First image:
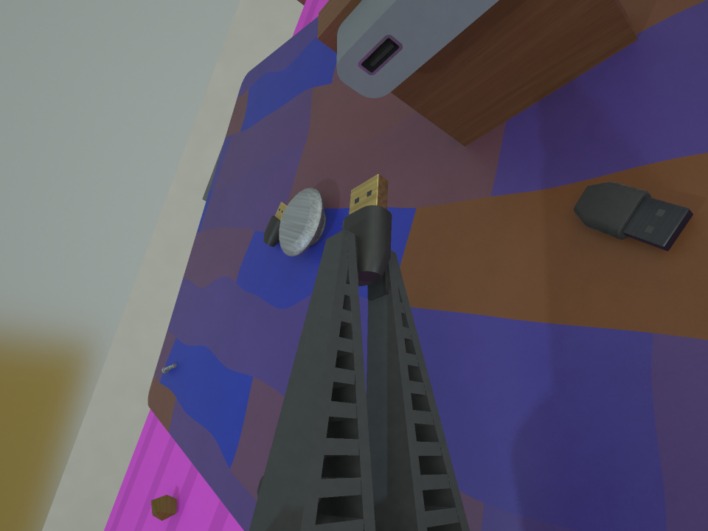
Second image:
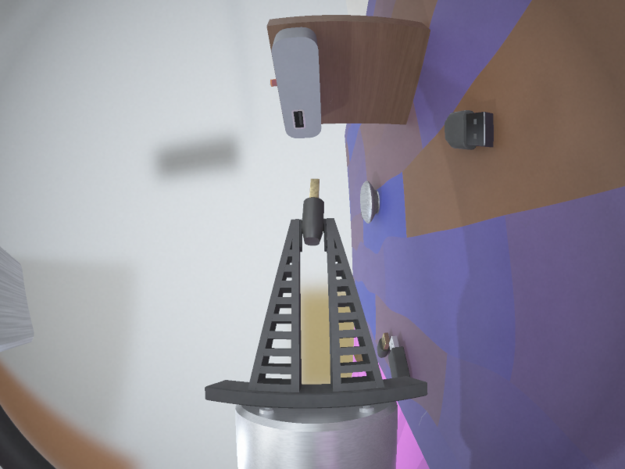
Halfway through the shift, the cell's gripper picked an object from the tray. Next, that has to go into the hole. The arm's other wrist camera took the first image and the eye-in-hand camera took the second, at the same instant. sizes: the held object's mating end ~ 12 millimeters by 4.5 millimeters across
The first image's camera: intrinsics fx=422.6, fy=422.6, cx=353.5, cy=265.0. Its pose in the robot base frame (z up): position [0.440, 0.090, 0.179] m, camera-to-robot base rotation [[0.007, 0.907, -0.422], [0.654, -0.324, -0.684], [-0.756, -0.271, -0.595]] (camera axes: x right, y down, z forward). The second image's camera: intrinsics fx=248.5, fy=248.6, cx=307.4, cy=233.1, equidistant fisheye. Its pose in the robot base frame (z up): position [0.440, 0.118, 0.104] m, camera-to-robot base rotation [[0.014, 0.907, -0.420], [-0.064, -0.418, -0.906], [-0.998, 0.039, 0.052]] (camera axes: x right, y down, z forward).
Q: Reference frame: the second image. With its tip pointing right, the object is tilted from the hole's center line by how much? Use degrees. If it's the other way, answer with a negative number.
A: +4

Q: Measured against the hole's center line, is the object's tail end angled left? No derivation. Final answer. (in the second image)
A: Yes

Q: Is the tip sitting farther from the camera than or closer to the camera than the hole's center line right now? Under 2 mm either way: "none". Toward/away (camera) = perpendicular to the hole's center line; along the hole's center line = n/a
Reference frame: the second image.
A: Farther

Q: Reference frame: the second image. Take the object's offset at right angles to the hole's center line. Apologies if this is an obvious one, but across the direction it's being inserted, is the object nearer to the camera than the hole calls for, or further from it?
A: further

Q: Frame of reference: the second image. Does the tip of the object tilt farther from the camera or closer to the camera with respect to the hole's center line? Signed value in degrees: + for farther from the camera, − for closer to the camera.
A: -2

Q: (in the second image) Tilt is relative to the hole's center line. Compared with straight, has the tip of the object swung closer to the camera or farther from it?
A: closer
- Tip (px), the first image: x=369, y=185
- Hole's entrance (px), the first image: x=379, y=55
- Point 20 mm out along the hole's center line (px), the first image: x=382, y=103
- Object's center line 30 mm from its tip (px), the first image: x=363, y=273
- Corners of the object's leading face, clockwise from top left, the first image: x=350, y=189, x=378, y=173, x=388, y=180, x=361, y=196
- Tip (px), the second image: x=315, y=184
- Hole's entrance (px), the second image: x=298, y=119
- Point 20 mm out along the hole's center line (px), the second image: x=298, y=143
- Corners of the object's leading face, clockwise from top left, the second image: x=310, y=178, x=319, y=178, x=319, y=191, x=311, y=191
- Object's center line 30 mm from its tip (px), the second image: x=312, y=238
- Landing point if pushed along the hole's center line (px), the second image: x=313, y=136
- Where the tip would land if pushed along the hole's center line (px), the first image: x=366, y=95
